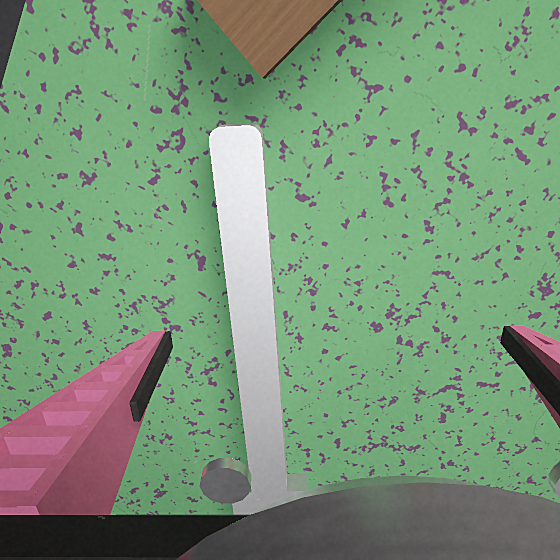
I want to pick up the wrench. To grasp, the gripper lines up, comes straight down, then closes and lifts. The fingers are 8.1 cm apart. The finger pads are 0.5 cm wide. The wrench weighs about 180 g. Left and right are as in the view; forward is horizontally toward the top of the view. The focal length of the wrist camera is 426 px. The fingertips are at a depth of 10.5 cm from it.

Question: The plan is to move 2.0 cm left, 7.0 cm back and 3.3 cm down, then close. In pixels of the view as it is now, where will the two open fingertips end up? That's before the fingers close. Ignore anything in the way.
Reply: [160, 444] and [369, 442]

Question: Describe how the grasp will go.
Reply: It's held firmly, and lifts cleanly.

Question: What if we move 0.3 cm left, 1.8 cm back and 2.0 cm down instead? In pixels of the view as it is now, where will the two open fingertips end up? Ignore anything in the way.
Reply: [185, 352] and [450, 349]
